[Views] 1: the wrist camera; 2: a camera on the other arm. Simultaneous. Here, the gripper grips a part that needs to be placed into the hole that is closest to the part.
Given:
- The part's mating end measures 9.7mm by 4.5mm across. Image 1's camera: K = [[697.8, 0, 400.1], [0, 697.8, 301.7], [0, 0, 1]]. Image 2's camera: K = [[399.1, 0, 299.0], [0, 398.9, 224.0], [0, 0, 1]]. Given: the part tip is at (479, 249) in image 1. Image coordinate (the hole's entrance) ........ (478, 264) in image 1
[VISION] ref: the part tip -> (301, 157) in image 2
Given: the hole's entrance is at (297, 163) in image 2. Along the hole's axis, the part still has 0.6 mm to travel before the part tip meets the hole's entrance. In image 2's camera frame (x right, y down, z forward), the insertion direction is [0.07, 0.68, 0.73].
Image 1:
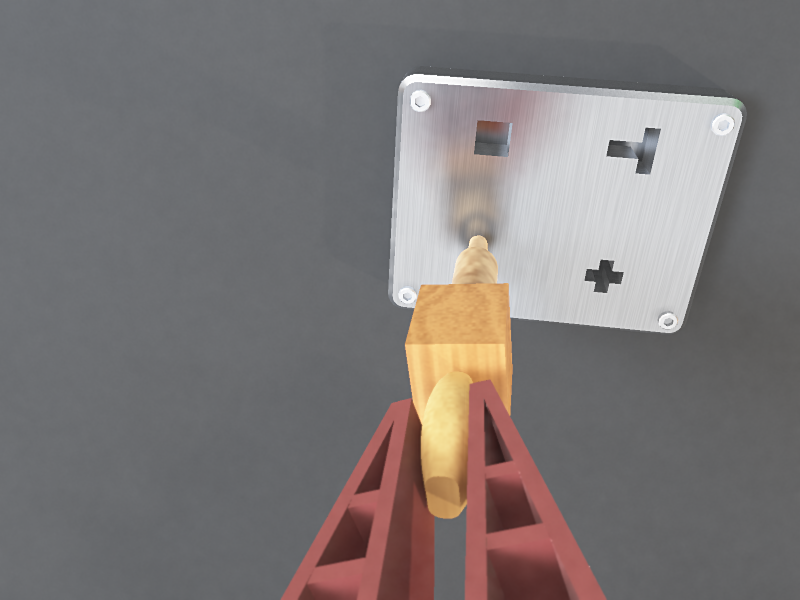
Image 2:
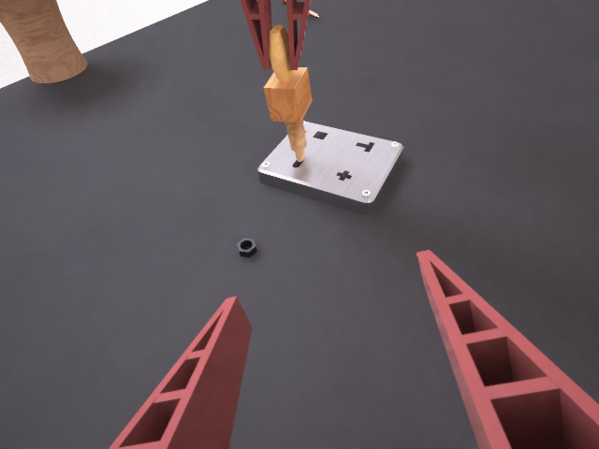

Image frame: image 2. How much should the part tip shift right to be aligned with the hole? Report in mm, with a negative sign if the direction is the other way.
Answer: -2
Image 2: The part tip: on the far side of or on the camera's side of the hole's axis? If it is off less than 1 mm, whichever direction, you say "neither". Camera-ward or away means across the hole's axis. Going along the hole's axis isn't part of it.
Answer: far side
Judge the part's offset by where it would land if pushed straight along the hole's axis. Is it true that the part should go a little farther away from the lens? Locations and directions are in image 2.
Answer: No
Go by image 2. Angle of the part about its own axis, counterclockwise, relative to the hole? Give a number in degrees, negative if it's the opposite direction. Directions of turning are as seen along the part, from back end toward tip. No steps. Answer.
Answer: 9
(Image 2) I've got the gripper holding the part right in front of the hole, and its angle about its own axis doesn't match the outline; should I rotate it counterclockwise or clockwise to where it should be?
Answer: Rotate it 9° clockwise.
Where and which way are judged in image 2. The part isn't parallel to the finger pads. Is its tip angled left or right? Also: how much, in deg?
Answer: 7° right
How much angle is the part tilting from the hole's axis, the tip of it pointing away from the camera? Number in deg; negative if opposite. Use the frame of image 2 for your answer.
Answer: 2
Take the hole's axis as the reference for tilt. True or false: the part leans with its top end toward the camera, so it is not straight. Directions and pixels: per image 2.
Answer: True
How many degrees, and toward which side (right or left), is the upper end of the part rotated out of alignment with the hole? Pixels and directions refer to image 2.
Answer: 5° to the left
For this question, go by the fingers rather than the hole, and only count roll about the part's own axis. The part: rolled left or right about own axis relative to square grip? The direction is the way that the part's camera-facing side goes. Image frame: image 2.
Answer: left
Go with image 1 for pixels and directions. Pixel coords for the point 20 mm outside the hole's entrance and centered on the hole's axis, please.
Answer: (477, 302)
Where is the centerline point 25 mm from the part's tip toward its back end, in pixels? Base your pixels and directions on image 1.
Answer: (471, 301)
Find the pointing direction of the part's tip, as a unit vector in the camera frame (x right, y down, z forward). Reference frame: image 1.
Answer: [0.16, -0.54, 0.83]
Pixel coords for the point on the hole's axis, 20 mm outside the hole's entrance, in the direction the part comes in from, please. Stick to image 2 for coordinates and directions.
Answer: (295, 136)
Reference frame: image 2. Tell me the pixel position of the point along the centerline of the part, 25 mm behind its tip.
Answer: (295, 125)
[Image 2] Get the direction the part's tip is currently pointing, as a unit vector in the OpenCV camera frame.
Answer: [0.15, 0.65, 0.74]
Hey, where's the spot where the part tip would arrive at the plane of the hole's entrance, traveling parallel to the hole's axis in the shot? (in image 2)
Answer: (301, 158)
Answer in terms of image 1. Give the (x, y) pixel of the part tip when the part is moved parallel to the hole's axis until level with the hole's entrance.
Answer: (479, 248)
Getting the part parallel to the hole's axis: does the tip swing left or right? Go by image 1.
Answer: left
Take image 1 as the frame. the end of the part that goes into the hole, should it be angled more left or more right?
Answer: left
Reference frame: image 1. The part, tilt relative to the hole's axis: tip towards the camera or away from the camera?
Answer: towards
